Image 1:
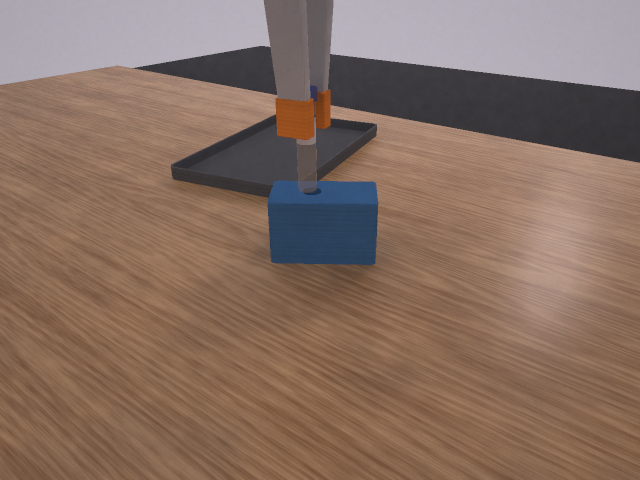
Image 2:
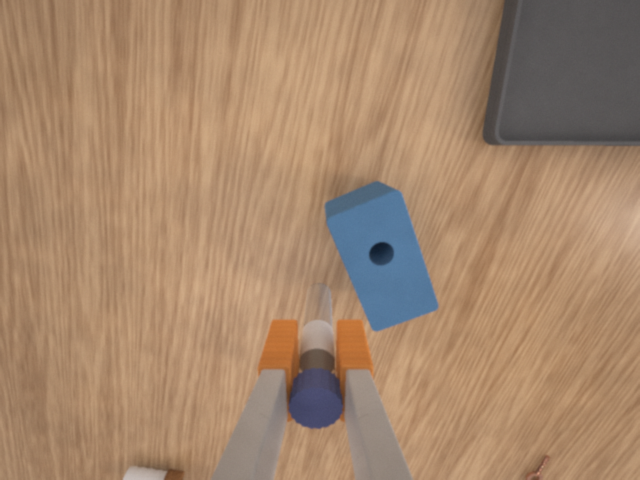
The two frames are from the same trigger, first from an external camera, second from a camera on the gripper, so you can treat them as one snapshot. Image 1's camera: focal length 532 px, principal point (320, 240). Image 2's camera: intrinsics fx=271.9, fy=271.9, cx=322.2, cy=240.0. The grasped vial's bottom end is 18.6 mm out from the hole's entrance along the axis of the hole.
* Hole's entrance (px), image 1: (311, 191)
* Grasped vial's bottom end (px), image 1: (307, 189)
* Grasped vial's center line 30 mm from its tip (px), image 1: (306, 149)
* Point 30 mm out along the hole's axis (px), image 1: (311, 155)
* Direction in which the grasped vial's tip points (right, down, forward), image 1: [0.02, 0.87, 0.48]
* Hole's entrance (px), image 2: (381, 254)
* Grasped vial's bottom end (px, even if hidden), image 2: (318, 293)
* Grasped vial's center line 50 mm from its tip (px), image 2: (317, 358)
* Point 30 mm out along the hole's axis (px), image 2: (395, 275)
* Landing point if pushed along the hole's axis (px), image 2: (318, 278)
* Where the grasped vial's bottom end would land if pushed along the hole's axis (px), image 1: (308, 213)
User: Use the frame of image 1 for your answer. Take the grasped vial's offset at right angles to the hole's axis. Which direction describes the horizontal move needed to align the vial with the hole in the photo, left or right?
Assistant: Right
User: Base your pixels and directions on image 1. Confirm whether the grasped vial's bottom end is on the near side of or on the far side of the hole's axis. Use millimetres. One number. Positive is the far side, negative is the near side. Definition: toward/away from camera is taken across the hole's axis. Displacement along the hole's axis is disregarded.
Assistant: -40.9
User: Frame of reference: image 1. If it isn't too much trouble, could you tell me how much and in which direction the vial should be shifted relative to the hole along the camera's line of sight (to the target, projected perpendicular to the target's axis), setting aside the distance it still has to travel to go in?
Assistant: 40.9 mm away from the camera
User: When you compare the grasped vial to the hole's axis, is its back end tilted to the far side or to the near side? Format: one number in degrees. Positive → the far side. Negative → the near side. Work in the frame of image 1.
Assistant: -0.9
